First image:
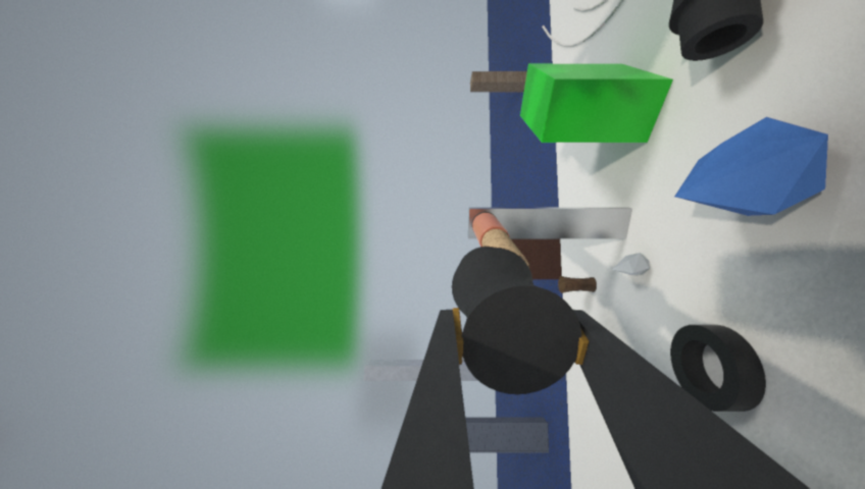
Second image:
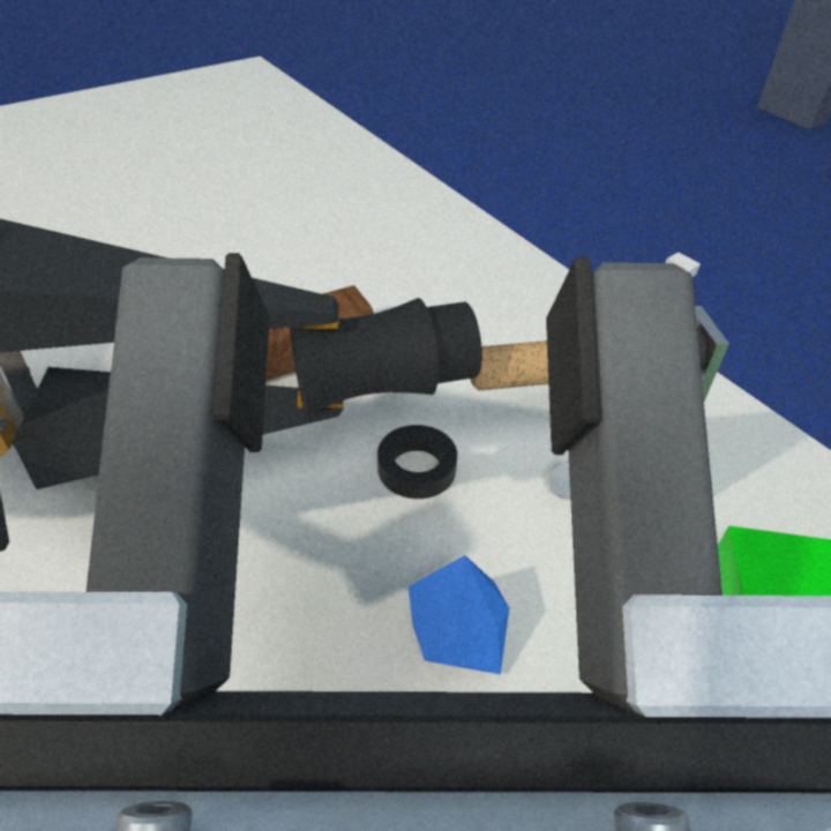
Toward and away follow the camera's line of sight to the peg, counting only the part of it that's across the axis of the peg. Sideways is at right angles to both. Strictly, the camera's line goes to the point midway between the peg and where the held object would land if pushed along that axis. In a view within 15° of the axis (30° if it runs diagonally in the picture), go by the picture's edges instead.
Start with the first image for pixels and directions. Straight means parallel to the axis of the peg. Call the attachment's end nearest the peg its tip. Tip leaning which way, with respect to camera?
Away from the camera.
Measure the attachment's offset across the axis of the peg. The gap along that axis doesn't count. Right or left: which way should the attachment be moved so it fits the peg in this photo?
right
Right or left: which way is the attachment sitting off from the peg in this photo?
left
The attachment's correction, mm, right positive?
13 mm
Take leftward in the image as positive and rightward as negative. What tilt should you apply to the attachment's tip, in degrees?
-3°
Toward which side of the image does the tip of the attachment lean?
Left
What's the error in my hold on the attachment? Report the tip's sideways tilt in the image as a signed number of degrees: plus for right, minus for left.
-3°
